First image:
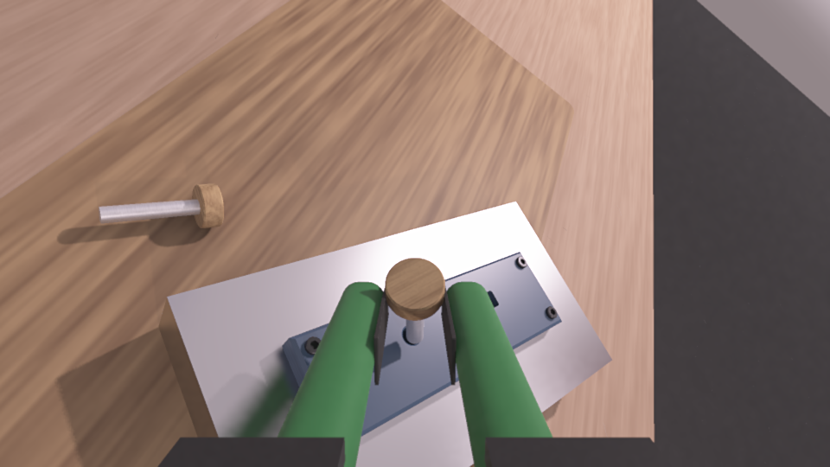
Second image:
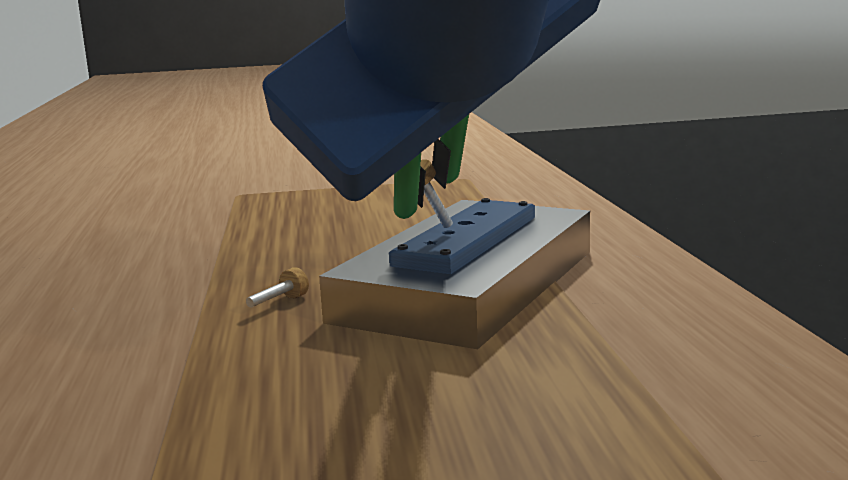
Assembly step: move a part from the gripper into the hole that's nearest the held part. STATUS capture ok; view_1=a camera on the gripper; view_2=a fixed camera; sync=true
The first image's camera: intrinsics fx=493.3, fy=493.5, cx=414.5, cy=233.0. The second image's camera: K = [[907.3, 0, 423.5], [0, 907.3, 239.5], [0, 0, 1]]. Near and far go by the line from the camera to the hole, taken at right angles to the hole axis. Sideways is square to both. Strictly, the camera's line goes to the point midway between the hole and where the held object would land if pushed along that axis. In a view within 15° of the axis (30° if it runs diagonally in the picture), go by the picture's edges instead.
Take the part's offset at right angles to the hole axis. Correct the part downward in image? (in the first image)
No
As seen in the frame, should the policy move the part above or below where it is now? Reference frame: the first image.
Above
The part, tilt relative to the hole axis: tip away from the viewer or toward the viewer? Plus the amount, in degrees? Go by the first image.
23° away
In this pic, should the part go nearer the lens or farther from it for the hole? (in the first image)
Farther
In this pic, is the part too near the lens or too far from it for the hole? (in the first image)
Too near
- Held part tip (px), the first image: (414, 335)
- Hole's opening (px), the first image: (411, 335)
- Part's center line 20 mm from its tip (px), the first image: (414, 311)
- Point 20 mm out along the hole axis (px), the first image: (440, 314)
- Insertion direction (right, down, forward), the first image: [-0.48, 0.48, 0.73]
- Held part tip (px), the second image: (448, 224)
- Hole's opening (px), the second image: (448, 232)
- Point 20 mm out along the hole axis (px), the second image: (447, 197)
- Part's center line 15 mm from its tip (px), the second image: (436, 203)
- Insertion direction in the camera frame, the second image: [0.04, 0.96, 0.28]
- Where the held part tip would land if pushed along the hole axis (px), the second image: (448, 233)
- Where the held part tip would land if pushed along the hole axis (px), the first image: (407, 340)
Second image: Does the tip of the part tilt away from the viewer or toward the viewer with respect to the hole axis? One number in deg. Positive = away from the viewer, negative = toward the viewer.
16
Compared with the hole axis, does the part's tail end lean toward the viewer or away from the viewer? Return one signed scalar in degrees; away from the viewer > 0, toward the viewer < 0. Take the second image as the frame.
-16
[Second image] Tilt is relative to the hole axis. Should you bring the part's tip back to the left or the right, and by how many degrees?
The left, 24°
